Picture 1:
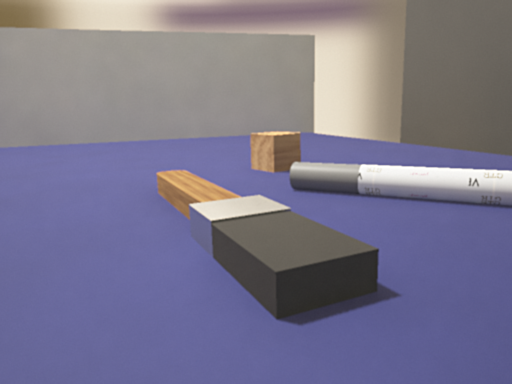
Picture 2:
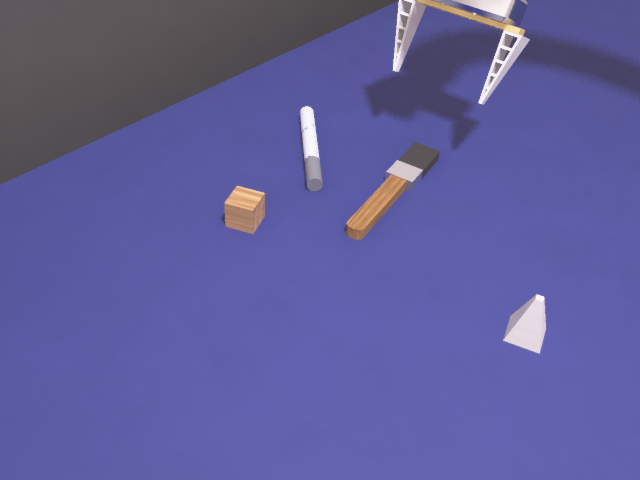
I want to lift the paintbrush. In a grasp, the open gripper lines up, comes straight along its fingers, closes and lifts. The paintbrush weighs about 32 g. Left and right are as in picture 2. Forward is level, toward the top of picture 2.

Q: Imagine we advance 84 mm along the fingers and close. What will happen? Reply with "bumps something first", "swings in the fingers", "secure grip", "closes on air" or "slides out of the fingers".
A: secure grip
